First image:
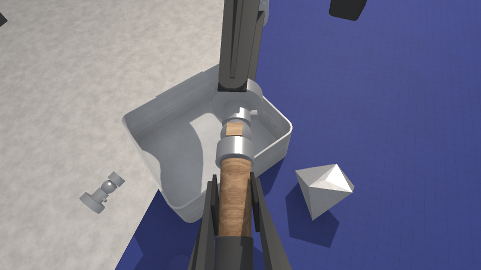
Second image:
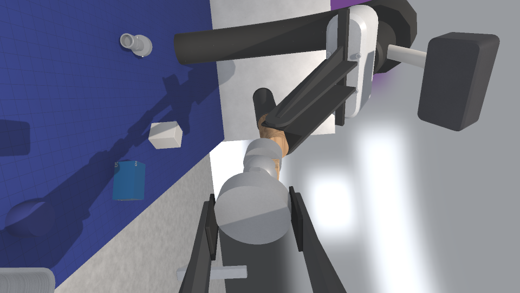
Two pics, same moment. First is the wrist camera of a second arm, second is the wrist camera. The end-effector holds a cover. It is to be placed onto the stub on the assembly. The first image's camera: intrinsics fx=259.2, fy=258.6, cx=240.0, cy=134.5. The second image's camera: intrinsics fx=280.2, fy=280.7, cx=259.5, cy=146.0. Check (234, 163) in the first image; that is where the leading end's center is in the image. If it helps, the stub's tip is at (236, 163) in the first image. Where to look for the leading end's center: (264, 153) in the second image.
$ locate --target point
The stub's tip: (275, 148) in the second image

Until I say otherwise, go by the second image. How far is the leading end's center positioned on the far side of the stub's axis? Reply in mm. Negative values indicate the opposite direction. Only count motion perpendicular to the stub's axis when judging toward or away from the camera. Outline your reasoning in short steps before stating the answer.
The second image: leading end at (264, 153), stub at (275, 148)
The first image: leading end at (234, 163), stub at (236, 163)
Let g be the gap along the axis, d the offset away from the second image's camera, and s the offset to the right in the second image
s ≈ -7.4 mm
In the second image it looks 1.3 mm out along the axis: 0.5 g + 0.86 d + 0.04 s = 1.3
In the first image it looks -0.4 mm out along the axis: 0.94 g + 0.01 d + 0.33 s = -0.4
Solving: g = 2.2 mm, d = 0.6 mm
Final answer: 0.6

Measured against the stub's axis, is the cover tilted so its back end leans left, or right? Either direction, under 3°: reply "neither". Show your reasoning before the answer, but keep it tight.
Leading end at (264, 153)
50 mm back along its center line: (253, 209)
If it were straight, that would be at (273, 208)
The difference has a component of 19.8 px left
At about 2.14 px/mm, that's 19.8 / 2.14 = 9.3 mm
Its back end leans asin(9.3 / 50) = 11° that way, so its leading end points right
Final answer: left
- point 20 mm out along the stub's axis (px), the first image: (236, 130)
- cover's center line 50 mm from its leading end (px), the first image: (237, 101)
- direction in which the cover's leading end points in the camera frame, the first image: [-0.02, 0.81, -0.59]
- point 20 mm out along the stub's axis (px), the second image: (279, 166)
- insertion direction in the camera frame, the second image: [-0.07, -0.48, 0.87]
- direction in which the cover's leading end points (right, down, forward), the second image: [0.11, -0.50, 0.86]
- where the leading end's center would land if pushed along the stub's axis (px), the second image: (263, 152)
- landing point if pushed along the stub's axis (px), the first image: (234, 167)

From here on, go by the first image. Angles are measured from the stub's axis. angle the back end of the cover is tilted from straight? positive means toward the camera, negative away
-11°

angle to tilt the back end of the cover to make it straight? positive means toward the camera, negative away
+11°
